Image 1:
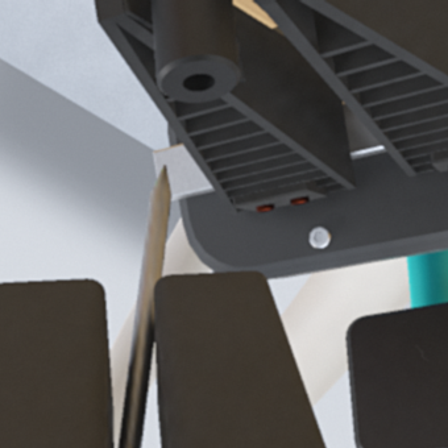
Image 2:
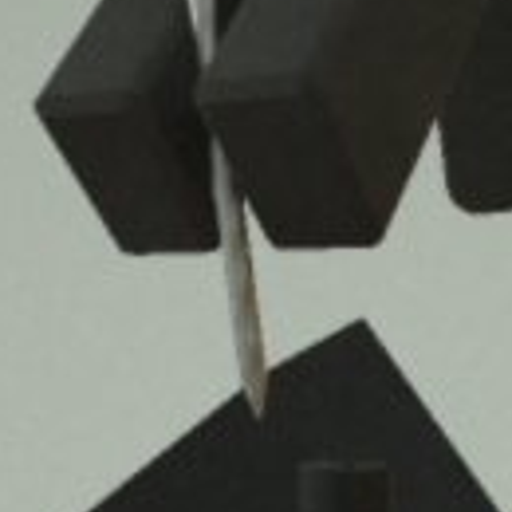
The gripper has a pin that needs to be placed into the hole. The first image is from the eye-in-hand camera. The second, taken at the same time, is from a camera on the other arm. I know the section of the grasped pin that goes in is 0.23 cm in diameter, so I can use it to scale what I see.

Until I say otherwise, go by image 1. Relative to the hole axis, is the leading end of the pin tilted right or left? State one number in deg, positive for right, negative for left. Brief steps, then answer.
Leading end at [164, 165]
20 mm back along its center line: [142, 346]
If it were straight, that would be at [177, 349]
The difference has a component of 34.7 px left
At about 10.1 px/mm, that's 34.7 / 10.1 = 3.4 mm
Its tail end leans asin(3.4 / 20) = 10° that way, so its leading end points right
=> 10
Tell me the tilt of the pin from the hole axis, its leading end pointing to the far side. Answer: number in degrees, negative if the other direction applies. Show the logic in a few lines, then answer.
If it were straight, the pin would be seen about 64° from end-on
It's seen about 62° from end-on
Its tail end leans 64 - 62 = 2° to the near side, so its leading end points to the far side
=> 2
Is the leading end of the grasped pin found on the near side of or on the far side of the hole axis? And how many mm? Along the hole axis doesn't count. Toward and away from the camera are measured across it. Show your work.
Image 1: leading end at [164, 165], hole at [198, 82]
Image 2: leading end at [259, 418], hole at [345, 464]
Let g be the gap along the axis, d the offset away from image 1's camera, and s the offset to the right in image 1
s ≈ -4.1 mm
In image 1 it looks 8.0 mm out along the axis: 0.85 g + 0.53 d + 0.02 s = 8.0
In image 2 it looks 3.7 mm out along the axis: 1.0 g - 0.07 d - 0.03 s = 3.7
Solving: g = 4.2 mm, d = 8.6 mm
=> Far side, 8.6 mm
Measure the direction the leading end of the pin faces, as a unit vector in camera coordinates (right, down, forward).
[0.10, -0.95, 0.29]
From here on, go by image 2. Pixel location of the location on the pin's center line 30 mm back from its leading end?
[209, 55]
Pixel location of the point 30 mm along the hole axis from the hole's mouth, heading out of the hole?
[349, 110]
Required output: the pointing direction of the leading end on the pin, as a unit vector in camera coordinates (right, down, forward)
[0.13, 0.99, 0.03]
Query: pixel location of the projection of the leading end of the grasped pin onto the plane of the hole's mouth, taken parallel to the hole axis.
[259, 469]
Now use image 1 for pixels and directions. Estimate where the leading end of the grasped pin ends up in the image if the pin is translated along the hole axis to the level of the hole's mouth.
[162, 130]
